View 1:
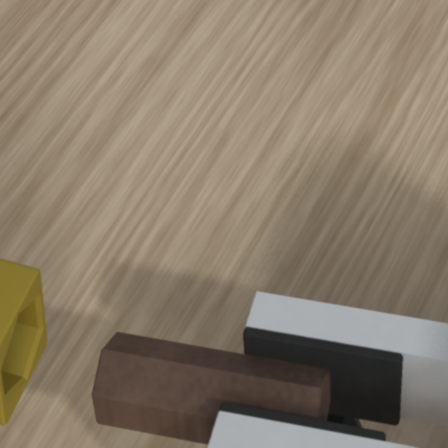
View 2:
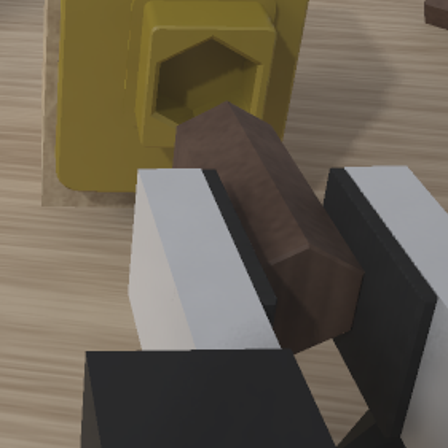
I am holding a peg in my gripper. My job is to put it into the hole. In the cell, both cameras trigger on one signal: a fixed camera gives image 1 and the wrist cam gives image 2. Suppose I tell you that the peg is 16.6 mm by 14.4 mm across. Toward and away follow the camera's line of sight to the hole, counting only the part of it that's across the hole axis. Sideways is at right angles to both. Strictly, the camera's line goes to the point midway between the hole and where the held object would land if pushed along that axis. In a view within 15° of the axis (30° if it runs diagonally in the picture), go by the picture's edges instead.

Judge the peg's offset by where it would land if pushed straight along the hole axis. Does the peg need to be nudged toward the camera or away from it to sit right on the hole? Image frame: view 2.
Toward it

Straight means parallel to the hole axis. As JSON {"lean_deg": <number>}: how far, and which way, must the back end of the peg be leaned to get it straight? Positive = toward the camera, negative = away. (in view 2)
{"lean_deg": -3}

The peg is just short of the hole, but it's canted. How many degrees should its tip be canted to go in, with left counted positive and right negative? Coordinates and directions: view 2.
-5°

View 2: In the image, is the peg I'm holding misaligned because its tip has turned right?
No

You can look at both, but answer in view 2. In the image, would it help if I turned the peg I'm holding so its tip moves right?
Yes
